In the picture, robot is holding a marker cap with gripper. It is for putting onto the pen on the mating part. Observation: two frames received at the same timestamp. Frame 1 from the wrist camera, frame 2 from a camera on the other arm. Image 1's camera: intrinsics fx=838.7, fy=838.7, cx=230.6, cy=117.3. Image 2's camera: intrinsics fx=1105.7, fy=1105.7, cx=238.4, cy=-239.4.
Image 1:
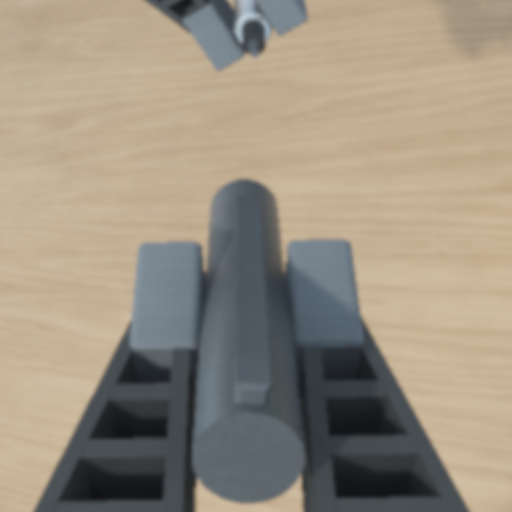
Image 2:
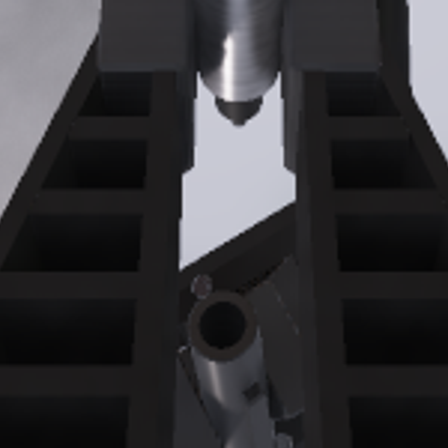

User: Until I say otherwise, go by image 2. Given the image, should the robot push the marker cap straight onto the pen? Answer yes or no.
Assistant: No. Swing the marker cap's back end 5° left and 9° away from the camera, pivoting on its leading end. Move the marker cap 0.26 cm right and 0.34 cm away from the camera. Then guide it straight on.
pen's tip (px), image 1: (255, 54)
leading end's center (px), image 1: (244, 209)
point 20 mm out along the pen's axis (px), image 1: (258, 95)
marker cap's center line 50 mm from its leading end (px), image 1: (247, 413)
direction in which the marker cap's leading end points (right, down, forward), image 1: [0.01, -0.33, 0.94]
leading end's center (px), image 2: (222, 324)
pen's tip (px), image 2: (238, 120)
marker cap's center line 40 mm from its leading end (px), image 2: (242, 435)
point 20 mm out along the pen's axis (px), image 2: (238, 190)
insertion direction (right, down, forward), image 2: [0.00, -0.69, -0.72]
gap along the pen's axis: 6.23 cm
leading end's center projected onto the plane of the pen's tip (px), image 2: (216, 148)
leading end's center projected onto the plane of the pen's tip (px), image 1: (237, 48)
